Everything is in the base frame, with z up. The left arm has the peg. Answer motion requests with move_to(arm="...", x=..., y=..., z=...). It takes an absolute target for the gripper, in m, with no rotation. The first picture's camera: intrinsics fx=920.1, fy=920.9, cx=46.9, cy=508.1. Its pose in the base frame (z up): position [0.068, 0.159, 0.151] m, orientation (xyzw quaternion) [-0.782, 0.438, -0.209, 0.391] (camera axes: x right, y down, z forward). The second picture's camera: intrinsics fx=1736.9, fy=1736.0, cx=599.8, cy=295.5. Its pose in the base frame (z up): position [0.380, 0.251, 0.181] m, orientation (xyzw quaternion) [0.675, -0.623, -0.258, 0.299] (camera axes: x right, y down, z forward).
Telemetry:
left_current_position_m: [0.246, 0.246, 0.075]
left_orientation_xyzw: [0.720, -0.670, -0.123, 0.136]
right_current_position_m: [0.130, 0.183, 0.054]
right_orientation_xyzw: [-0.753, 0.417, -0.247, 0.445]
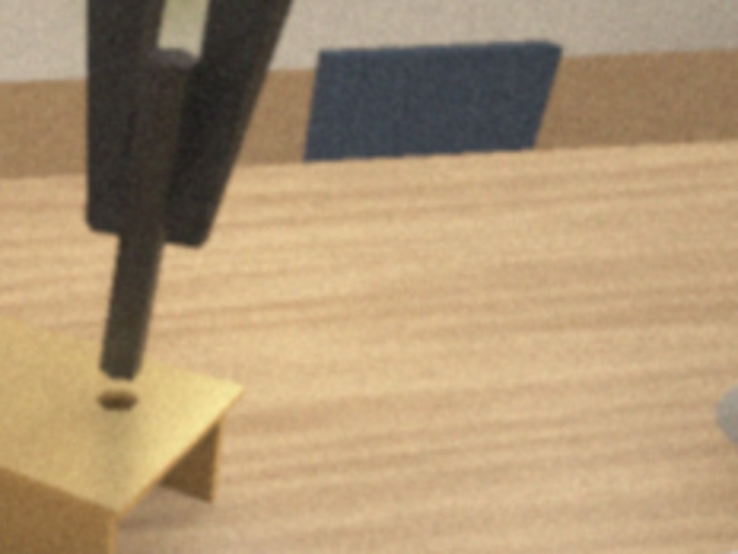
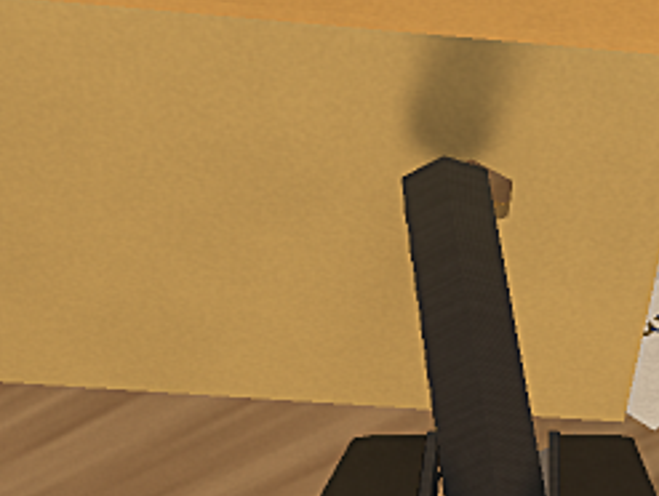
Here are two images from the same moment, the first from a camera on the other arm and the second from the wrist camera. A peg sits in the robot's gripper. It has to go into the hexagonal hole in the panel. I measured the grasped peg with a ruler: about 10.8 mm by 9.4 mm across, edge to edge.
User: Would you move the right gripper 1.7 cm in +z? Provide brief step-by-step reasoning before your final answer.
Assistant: Now at [0.130, 0.183, 0.054]
Move by [0.000, 0.000, 0.017]
x: 0.130 + 0.000 = 0.130
y: 0.183 + 0.000 = 0.183
z: 0.054 + 0.017 = 0.071
Answer: move_to(arm="right", x=0.130, y=0.183, z=0.071)
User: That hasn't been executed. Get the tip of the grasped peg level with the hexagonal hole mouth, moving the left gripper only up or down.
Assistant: move_to(arm="left", x=0.246, y=0.246, z=0.070)
